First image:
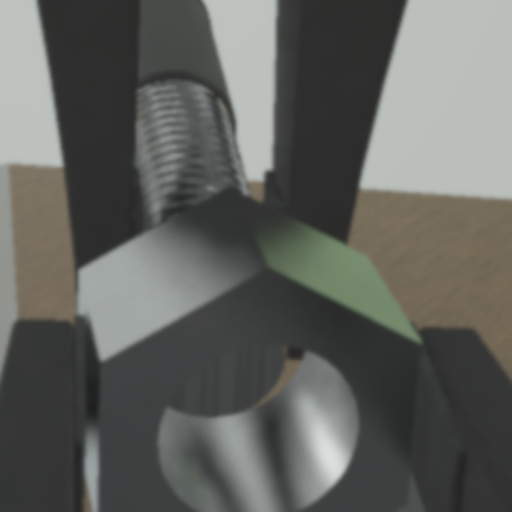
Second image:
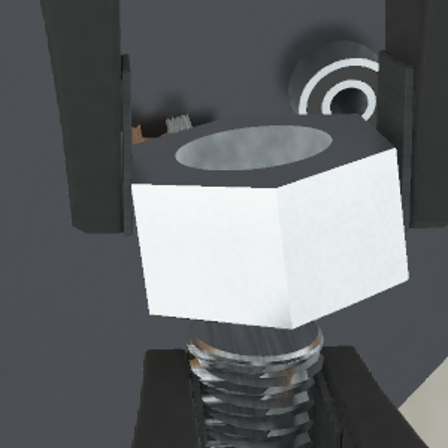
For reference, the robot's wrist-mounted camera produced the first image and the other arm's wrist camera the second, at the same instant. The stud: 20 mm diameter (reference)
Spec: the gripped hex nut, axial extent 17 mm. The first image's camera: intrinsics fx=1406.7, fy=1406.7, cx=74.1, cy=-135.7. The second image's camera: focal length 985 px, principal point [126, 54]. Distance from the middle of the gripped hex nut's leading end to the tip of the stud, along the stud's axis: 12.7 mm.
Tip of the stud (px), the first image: [208, 353]
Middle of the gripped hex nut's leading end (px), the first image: [220, 337]
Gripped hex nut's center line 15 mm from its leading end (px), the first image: [254, 422]
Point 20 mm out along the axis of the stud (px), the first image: [225, 460]
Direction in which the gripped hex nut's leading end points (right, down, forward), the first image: [-0.12, -0.24, 0.96]
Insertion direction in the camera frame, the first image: [0.00, -0.23, 0.97]
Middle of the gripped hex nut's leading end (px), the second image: [267, 270]
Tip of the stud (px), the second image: [254, 326]
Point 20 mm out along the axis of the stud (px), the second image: [255, 193]
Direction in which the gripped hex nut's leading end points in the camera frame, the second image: [0.14, 0.98, 0.16]
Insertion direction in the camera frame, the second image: [0.01, 0.99, 0.17]
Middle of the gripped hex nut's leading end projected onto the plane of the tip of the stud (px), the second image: [266, 360]
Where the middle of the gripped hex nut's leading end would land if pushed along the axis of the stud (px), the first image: [210, 277]
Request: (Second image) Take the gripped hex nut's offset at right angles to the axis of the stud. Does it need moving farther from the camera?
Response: Yes.
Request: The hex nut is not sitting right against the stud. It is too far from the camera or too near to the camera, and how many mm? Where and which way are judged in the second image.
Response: Too near to the camera, by 10.0 mm.
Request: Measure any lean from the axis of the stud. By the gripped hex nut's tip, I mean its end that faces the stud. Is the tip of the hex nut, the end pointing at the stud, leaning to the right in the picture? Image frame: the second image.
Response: Yes
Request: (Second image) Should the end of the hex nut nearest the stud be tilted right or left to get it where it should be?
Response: left
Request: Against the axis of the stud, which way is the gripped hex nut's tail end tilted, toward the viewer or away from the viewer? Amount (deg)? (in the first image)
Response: Away, 2.1 degrees
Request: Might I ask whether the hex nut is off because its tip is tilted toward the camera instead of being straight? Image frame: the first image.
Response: Yes
